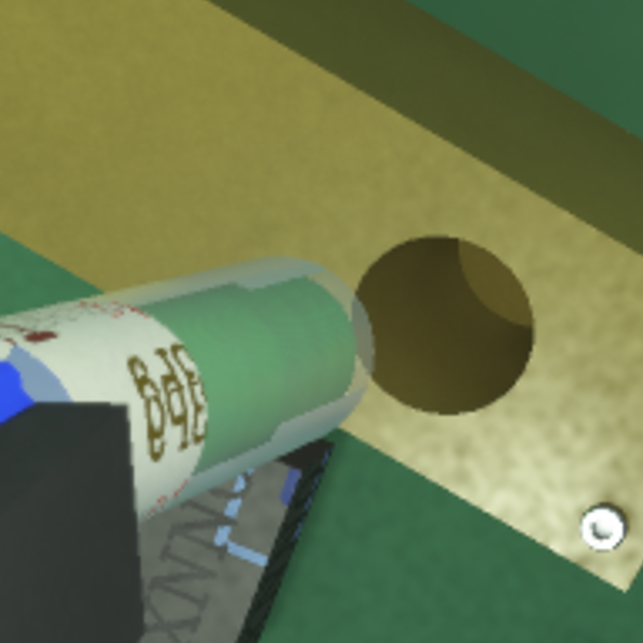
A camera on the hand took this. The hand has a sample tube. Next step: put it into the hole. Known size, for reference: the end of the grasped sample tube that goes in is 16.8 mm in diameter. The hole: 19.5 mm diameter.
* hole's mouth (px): (442,326)
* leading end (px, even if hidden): (282,350)
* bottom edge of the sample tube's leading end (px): (282,435)
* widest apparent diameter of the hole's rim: 187 px
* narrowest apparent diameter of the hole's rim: 174 px
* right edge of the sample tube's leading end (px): (368,350)
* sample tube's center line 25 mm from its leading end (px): (156,393)
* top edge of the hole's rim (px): (437,236)
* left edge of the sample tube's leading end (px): (196,350)
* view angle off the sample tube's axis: 22°
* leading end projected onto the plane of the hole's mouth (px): (434,245)
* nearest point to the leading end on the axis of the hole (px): (292,444)

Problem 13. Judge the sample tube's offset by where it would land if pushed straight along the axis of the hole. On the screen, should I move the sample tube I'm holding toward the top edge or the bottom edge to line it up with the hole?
bottom

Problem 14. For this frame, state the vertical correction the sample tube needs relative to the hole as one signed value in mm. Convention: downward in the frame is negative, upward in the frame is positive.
-9 mm

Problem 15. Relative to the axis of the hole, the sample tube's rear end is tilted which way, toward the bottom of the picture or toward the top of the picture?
up

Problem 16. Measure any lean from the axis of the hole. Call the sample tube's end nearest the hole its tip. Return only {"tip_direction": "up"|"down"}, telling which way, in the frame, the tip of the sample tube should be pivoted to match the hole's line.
{"tip_direction": "up"}
